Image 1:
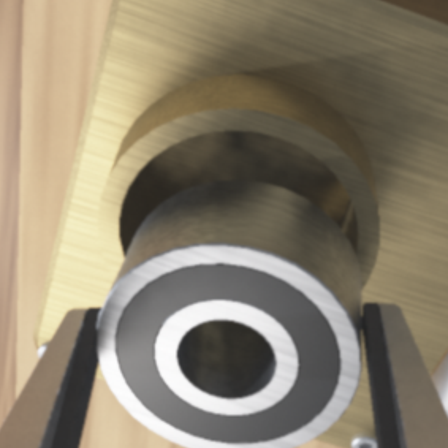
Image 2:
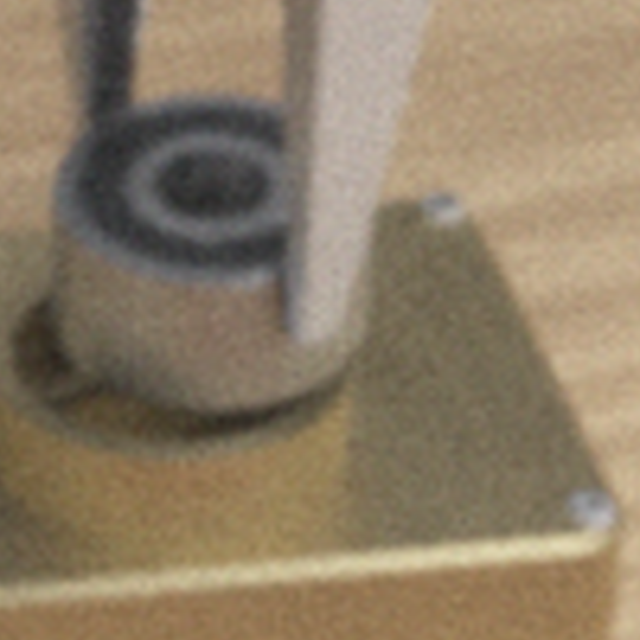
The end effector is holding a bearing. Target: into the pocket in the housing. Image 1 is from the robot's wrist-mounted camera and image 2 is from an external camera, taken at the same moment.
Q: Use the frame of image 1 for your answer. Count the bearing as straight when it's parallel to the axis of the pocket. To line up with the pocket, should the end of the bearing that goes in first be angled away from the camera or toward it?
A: toward
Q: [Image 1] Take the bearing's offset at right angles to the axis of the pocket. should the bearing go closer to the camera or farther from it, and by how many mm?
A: closer to the camera, 7.1 mm
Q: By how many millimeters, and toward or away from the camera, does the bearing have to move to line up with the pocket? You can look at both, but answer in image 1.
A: 7.1 mm toward the camera.
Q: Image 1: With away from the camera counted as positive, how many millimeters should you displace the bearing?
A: -7.1 mm
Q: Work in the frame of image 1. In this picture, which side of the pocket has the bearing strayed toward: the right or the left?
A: It has strayed toward the right.
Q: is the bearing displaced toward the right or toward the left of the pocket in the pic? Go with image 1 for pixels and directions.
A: toward the right
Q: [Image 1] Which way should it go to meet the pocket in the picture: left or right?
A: Left
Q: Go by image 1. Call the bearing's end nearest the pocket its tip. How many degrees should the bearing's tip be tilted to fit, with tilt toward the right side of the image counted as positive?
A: -3.8°
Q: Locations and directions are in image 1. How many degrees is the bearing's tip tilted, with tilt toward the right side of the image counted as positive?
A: 3.8°
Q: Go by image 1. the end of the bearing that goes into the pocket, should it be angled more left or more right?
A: left
